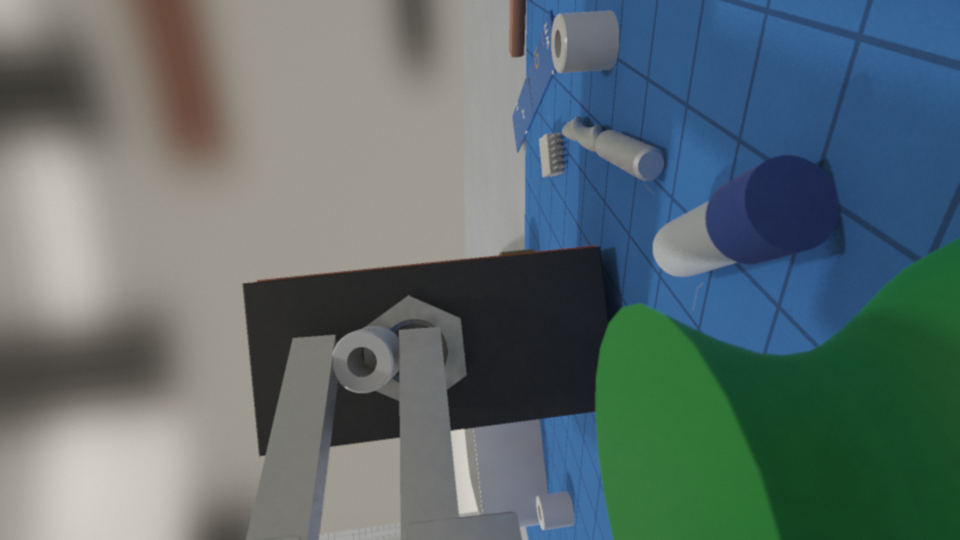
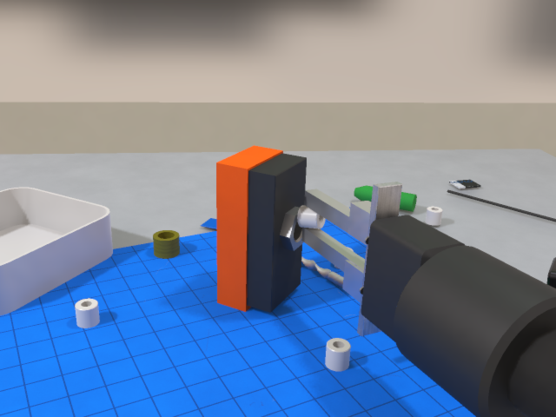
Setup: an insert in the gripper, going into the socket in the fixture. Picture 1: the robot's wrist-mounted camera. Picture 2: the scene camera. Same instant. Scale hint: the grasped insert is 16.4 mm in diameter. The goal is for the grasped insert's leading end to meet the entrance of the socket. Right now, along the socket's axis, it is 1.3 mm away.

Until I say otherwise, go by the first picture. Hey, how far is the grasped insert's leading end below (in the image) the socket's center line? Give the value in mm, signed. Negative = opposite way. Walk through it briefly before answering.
Leading end at (375, 354), socket at (414, 352)
Gap along the axis ≈ 1.3 mm
Pushed straight in, it lands at (375, 353)
Its miss has a component of 0.9 px toward the bottom of the picture
Scale that way ≈ 3.45 px/mm
Offset = 0.9 / 3.45 = 0.3 mm
Answer: 0.3

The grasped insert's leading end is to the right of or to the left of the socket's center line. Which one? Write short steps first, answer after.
Leading end at (375, 354), socket at (414, 352)
Gap along the axis ≈ 1.3 mm
Pushed straight in, it lands at (375, 353)
Its miss has a component of 38.7 px to the left
Scale that way ≈ 3.47 px/mm
Offset = 38.7 / 3.47 = 11.2 mm
Answer: left

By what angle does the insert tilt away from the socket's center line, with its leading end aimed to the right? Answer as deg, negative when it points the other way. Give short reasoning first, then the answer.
Leading end at (375, 354)
10 mm back along its center line: (367, 359)
If it were straight, that would be at (372, 358)
The difference has a component of 5.2 px to the left
At about 3.74 px/mm, that's 5.2 / 3.74 = 1.4 mm
Its back end leans asin(1.4 / 10) = 8° that way, so its leading end points to the right
Answer: 8
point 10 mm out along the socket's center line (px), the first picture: (413, 356)
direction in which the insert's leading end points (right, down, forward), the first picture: [0.04, 0.02, 1.00]
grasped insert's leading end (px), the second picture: (302, 216)
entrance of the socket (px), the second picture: (299, 229)
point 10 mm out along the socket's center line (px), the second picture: (311, 232)
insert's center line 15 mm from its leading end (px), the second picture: (320, 217)
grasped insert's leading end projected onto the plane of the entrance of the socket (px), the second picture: (300, 215)
